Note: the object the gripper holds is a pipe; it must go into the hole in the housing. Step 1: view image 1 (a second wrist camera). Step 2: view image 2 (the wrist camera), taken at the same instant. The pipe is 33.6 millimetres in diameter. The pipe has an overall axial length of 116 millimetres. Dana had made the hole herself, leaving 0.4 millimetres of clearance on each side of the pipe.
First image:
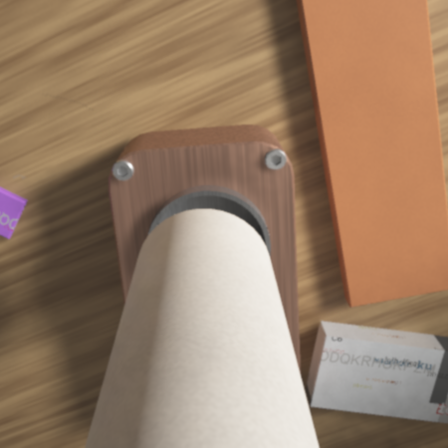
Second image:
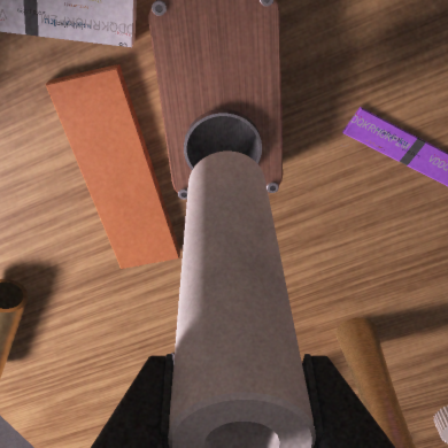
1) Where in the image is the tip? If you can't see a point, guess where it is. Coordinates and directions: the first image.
[203, 271]

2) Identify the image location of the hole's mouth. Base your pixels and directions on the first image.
[208, 249]

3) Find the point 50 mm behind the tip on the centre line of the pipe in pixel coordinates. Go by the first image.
[202, 422]

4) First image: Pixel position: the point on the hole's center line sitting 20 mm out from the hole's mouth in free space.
[208, 282]

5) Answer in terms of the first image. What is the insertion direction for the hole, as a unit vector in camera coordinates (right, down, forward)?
[0.03, -0.27, 0.96]

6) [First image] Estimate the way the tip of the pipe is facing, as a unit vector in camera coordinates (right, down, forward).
[0.03, -0.27, 0.96]

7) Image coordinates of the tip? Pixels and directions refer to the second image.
[226, 185]

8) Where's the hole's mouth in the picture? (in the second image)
[222, 149]

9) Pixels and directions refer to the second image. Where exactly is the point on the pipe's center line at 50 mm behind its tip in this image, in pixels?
[231, 258]

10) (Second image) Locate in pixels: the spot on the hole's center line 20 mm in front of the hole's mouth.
[223, 169]

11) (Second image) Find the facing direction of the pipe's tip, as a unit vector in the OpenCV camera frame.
[0.00, -0.48, 0.88]

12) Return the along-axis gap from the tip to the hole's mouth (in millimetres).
24 mm

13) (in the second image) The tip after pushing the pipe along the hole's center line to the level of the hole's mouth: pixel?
[225, 160]

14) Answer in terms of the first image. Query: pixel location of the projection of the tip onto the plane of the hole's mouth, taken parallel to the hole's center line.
[204, 232]

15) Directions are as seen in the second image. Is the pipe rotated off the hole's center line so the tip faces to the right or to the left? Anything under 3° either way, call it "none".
none

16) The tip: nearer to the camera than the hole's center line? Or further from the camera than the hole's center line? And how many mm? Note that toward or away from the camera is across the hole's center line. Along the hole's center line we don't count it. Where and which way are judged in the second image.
further, 6 mm

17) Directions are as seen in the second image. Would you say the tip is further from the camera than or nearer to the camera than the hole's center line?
further
